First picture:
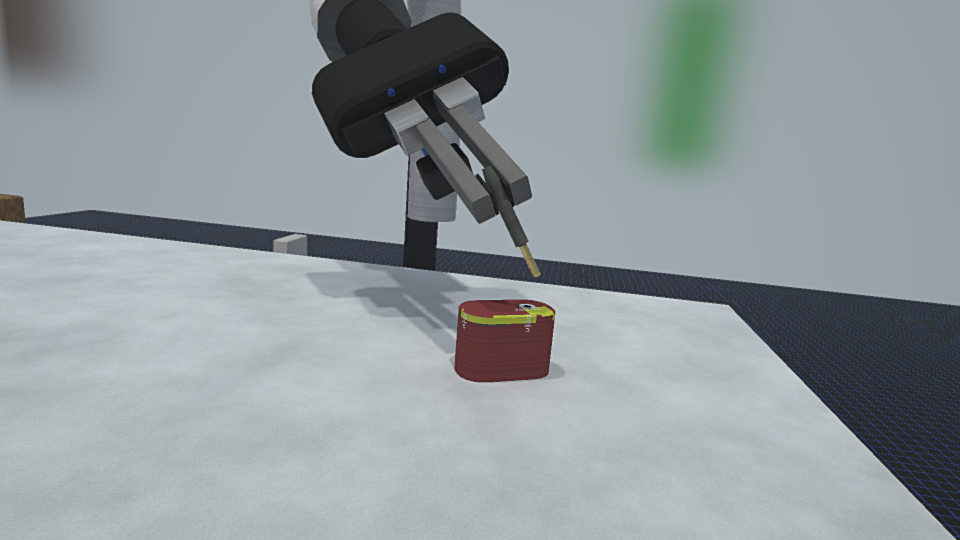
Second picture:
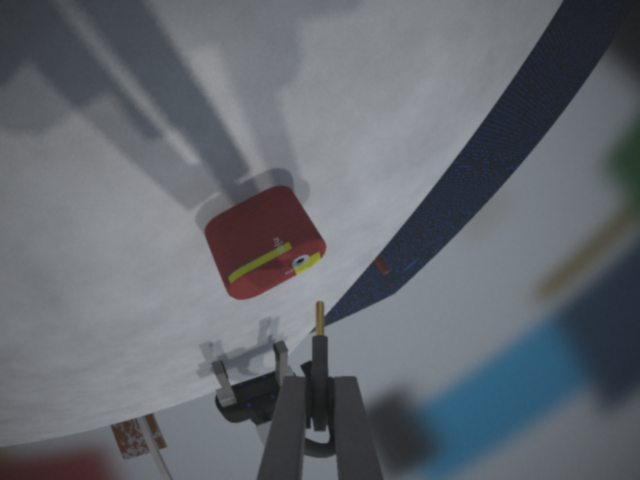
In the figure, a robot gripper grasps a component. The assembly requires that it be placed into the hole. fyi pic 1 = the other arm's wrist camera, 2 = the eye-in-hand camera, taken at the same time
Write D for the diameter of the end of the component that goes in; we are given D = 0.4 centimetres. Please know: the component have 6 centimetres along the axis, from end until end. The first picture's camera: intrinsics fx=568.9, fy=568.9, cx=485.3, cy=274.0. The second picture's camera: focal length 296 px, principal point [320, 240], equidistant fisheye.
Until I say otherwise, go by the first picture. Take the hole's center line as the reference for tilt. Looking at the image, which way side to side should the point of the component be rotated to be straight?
Left
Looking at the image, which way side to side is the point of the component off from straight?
Right
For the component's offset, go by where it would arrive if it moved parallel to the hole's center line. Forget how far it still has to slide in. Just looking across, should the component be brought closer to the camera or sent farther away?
farther away
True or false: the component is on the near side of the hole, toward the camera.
True
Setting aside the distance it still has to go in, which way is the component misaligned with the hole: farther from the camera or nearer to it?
Nearer
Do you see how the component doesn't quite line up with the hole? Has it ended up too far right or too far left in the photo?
It's ended up too far right.
